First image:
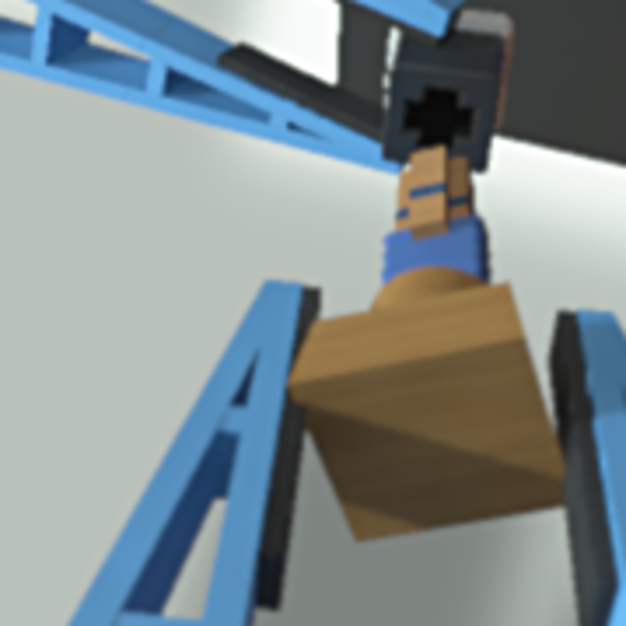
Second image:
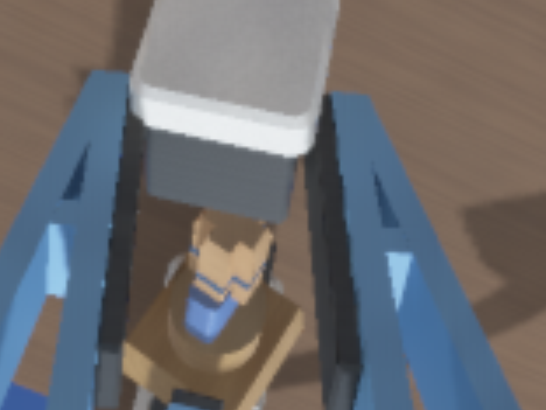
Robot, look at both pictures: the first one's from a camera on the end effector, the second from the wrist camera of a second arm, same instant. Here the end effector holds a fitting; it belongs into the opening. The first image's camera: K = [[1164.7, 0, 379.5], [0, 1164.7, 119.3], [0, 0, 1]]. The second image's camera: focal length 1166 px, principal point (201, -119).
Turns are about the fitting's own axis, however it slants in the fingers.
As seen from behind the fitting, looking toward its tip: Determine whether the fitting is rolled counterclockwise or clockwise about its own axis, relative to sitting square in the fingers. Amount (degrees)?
counterclockwise, 21°
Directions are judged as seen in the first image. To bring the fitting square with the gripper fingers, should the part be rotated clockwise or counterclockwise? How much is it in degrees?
clockwise, 21°
